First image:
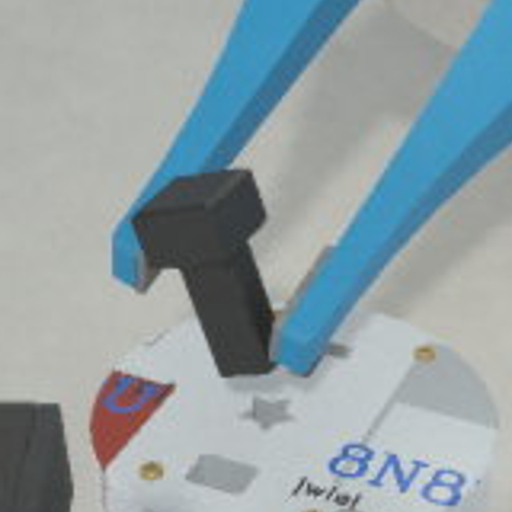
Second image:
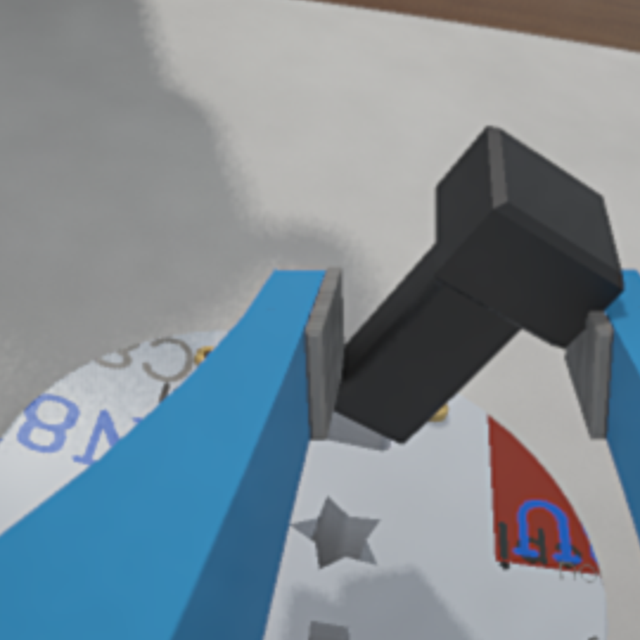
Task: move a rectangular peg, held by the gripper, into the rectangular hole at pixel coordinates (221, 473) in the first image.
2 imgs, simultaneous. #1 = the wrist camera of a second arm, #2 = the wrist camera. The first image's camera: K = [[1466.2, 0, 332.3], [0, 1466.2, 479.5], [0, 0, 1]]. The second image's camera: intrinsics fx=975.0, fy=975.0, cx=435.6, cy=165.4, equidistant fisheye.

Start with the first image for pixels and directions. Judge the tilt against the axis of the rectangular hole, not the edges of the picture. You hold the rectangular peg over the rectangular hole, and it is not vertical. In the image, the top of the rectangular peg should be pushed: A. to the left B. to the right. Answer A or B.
B
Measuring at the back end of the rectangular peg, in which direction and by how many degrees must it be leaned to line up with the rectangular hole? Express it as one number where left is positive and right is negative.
-17°
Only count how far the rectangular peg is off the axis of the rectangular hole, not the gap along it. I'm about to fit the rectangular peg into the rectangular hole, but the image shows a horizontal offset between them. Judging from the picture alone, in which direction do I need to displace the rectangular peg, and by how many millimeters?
Left, 6.8 mm.
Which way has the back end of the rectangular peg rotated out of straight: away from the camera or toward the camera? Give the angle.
Away from the camera, 10°
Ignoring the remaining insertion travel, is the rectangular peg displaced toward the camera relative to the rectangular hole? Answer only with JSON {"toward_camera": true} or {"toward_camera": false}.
{"toward_camera": false}
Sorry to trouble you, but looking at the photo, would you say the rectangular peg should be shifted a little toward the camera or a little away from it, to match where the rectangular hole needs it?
toward
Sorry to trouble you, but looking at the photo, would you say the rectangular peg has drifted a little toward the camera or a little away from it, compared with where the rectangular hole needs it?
away
